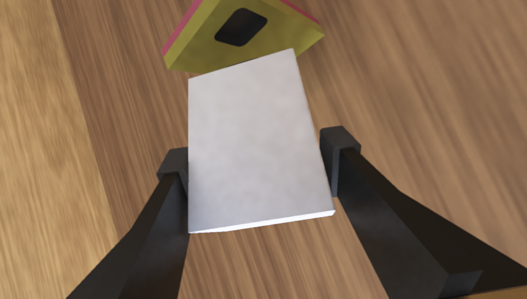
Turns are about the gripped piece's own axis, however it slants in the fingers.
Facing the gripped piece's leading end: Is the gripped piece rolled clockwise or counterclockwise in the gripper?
Clockwise
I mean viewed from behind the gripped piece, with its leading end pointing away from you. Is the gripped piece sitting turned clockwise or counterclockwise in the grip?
Counterclockwise
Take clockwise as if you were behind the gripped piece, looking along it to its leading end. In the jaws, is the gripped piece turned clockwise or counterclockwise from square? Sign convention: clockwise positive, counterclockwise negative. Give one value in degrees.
-13
